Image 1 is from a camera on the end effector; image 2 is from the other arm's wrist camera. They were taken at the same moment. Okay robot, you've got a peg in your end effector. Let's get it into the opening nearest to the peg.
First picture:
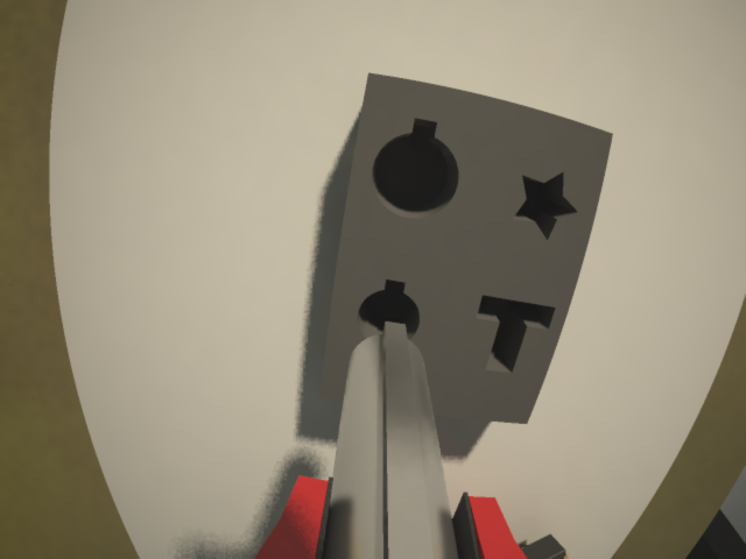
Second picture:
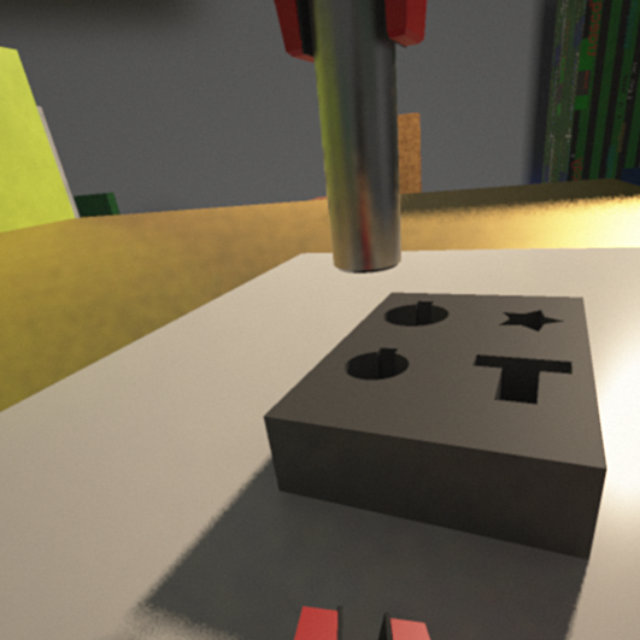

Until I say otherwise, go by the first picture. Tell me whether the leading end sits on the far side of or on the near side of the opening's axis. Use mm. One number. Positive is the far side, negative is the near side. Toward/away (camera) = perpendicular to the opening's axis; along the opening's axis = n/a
0

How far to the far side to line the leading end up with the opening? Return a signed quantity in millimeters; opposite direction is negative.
0

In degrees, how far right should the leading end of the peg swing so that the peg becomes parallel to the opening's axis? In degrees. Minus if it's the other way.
1

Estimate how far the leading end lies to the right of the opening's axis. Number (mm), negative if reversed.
0
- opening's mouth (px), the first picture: (388, 319)
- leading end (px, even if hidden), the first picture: (386, 365)
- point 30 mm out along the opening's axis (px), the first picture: (388, 367)
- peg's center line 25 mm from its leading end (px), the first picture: (387, 428)
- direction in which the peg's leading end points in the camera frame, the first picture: [-0.02, -0.31, 0.95]
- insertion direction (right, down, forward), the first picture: [0.00, -0.31, 0.95]
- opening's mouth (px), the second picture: (376, 365)
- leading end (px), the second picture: (367, 265)
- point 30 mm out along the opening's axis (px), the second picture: (368, 263)
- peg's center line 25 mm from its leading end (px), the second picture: (361, 162)
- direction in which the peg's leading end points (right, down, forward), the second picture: [0.08, 0.89, 0.45]
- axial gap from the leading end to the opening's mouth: 29 mm
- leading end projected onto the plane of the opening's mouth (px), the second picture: (375, 364)
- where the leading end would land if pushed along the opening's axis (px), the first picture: (387, 318)
